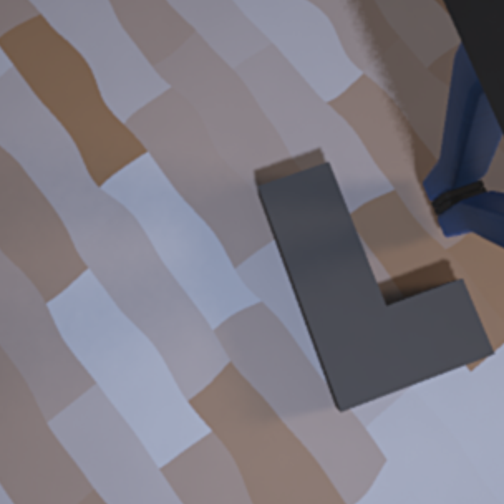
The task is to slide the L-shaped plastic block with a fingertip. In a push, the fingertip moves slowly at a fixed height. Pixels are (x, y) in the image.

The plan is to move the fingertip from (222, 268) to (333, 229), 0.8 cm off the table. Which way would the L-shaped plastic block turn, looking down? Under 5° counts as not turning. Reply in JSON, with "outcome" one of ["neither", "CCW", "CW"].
{"outcome": "CW"}
